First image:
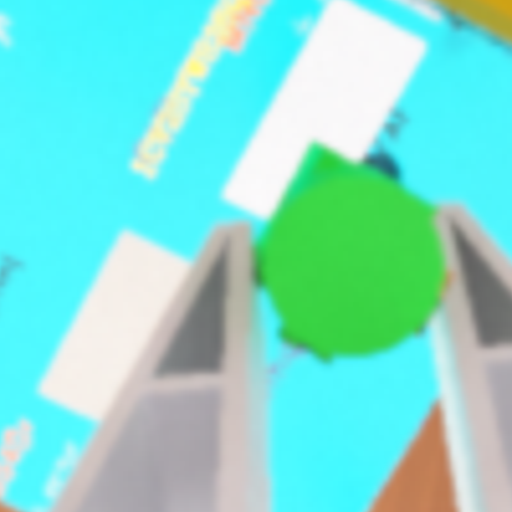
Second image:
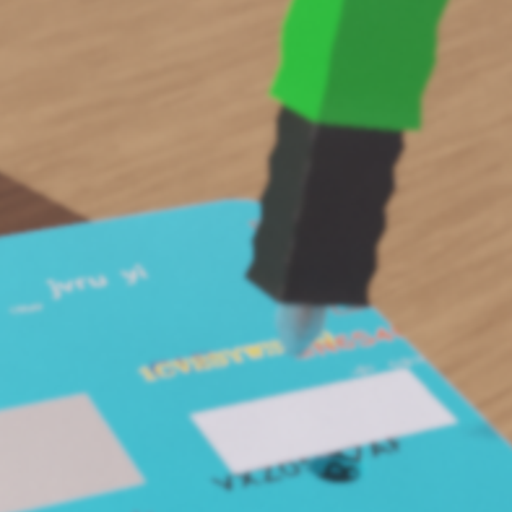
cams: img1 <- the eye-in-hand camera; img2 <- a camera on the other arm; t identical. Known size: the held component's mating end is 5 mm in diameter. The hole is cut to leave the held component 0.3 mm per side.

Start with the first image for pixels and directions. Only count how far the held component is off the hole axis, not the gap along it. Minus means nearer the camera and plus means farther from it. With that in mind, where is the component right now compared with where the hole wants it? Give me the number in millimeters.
-1.4 mm
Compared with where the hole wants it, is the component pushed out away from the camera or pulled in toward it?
Pulled in
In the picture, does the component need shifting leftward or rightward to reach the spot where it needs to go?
It needs shifting rightward.
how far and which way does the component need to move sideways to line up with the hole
6.4 mm right
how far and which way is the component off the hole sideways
6.4 mm left
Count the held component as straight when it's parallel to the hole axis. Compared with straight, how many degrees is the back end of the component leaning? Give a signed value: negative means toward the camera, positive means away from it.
-15.2°
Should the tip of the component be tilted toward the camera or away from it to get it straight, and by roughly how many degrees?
Toward the camera, 15.2°
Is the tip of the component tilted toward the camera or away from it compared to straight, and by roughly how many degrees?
Away from the camera, 15.2°
